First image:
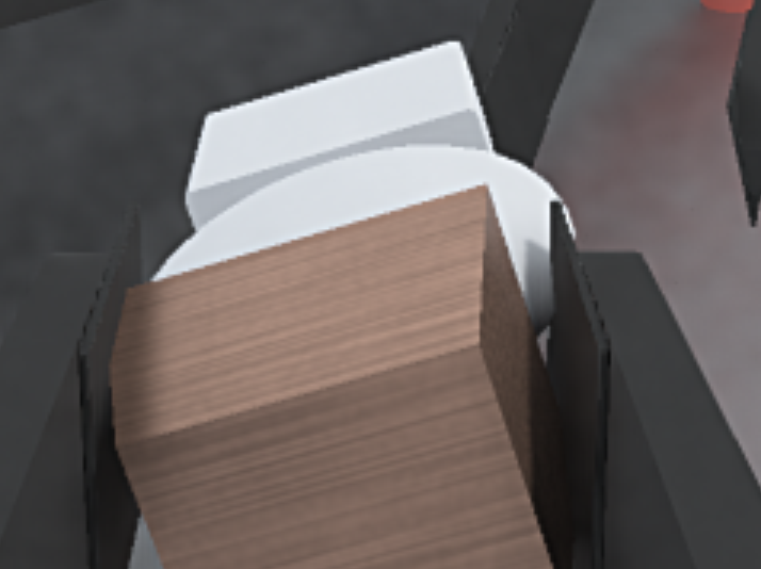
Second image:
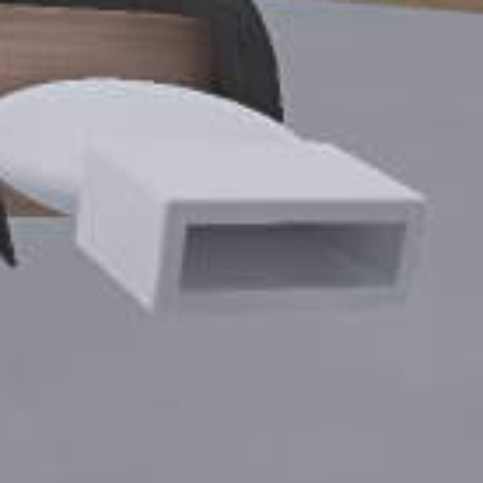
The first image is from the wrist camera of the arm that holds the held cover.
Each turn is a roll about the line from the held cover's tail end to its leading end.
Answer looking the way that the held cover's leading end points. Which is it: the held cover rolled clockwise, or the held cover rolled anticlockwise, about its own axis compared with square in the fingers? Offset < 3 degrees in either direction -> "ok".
Anticlockwise
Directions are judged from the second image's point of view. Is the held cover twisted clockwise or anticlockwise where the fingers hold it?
Clockwise
